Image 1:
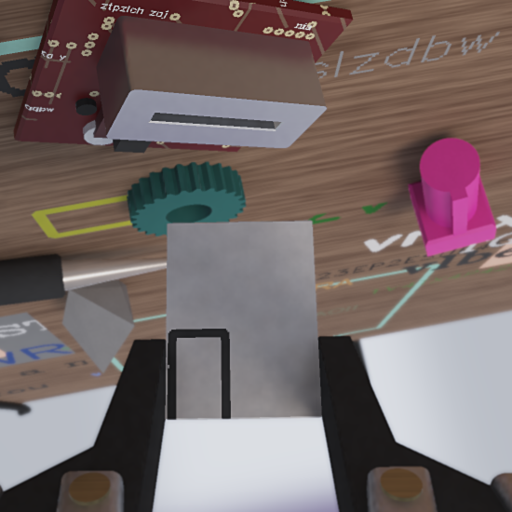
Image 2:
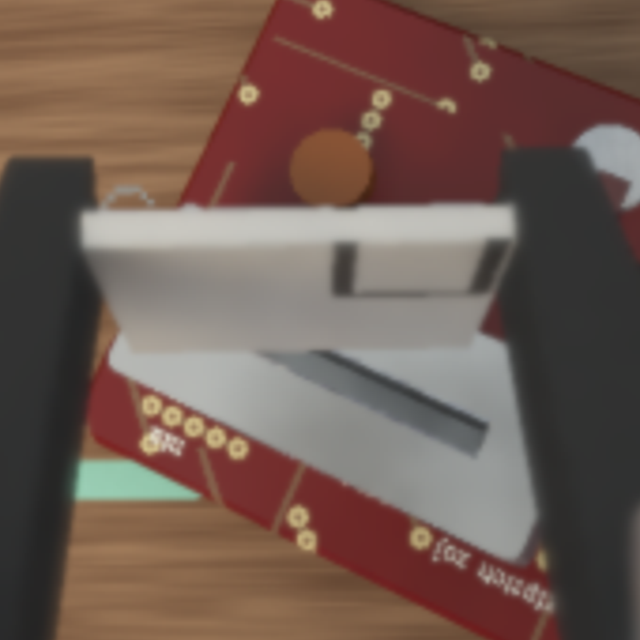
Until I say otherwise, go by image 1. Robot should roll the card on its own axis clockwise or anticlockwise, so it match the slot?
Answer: clockwise
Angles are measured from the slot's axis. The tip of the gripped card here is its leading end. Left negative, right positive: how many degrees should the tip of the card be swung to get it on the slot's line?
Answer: -10.0°
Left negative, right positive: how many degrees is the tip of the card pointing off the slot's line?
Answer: 10.0°
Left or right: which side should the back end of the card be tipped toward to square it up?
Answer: Right
